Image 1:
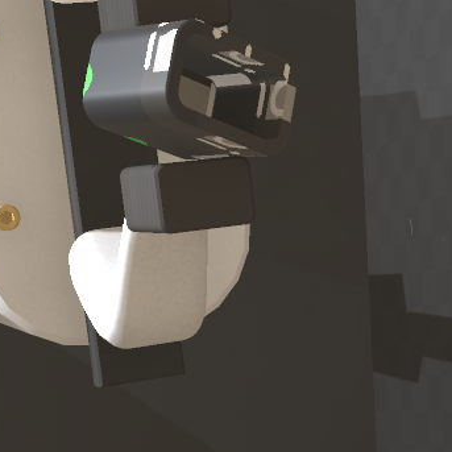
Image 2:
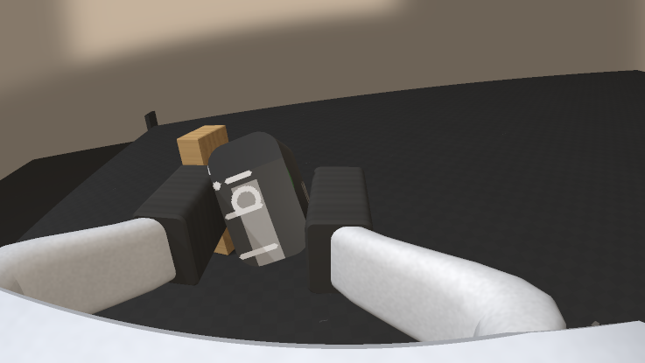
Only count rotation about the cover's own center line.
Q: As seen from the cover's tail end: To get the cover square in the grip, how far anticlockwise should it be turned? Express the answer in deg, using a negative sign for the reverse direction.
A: -21

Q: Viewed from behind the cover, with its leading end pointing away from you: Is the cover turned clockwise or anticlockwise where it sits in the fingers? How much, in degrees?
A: 21° anticlockwise

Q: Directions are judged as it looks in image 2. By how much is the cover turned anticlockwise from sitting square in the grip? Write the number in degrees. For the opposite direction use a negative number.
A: 21
